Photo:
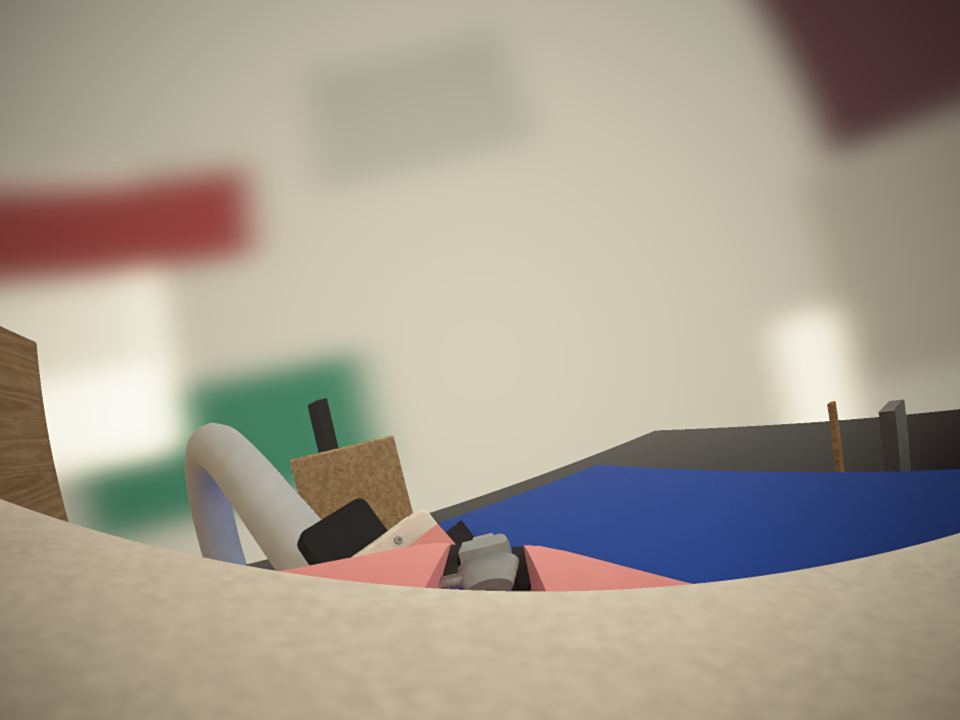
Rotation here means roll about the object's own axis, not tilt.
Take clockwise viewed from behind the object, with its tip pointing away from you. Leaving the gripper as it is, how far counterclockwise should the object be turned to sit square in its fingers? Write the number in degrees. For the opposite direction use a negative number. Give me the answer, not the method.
-15
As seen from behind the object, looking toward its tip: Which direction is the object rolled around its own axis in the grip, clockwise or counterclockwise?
counterclockwise
